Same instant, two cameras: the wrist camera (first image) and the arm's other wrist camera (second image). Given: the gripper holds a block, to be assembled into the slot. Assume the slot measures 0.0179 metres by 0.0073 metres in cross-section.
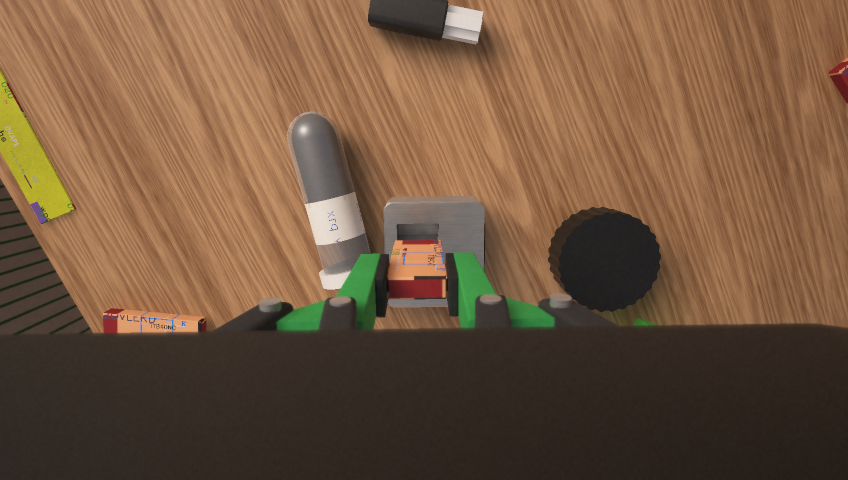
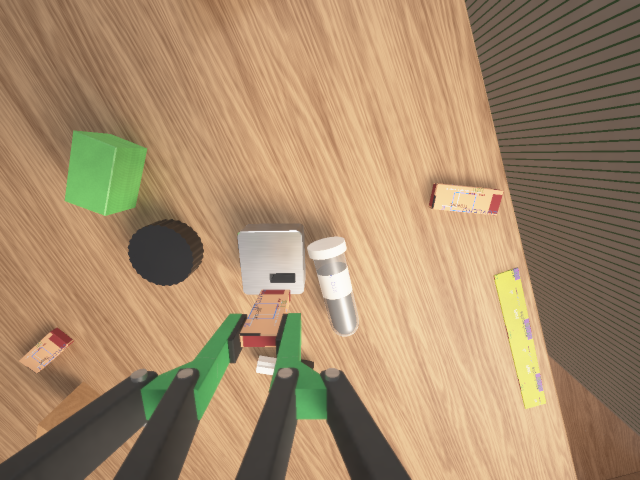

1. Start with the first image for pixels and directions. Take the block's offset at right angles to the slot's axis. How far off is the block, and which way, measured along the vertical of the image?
1.5 mm toward the bottom
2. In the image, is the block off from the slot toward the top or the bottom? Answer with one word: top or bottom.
bottom
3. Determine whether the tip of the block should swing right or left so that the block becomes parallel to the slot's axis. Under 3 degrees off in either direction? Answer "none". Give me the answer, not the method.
none
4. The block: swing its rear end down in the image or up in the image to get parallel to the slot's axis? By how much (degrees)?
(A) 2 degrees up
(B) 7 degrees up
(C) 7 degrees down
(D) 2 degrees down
A
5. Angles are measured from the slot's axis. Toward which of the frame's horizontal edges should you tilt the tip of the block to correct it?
Toward the bottom edge
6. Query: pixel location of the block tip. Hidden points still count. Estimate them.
(417, 248)
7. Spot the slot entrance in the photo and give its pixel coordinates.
(417, 232)
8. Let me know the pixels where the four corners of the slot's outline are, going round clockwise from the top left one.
(396, 223), (439, 223), (439, 240), (397, 241)
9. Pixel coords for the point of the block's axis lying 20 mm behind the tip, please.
(417, 263)
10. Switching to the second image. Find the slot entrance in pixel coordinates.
(282, 278)
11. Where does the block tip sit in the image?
(276, 294)
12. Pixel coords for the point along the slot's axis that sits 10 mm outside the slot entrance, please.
(280, 284)
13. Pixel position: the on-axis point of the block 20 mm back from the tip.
(269, 311)
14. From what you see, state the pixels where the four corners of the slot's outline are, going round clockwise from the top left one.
(269, 273), (295, 273), (295, 282), (269, 283)
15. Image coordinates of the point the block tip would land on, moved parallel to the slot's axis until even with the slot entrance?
(282, 276)
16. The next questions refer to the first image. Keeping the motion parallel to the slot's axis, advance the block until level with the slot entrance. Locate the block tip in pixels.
(418, 235)
